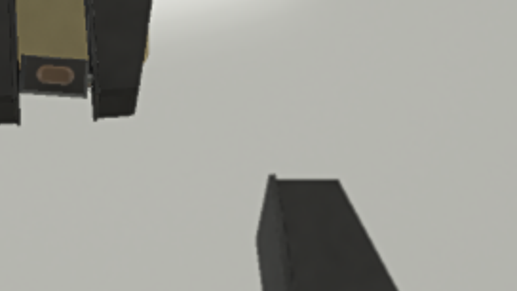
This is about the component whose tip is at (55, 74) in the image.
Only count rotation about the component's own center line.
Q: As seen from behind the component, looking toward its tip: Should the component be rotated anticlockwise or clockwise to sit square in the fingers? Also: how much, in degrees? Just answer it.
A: 8° clockwise
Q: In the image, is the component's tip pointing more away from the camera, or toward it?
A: Toward
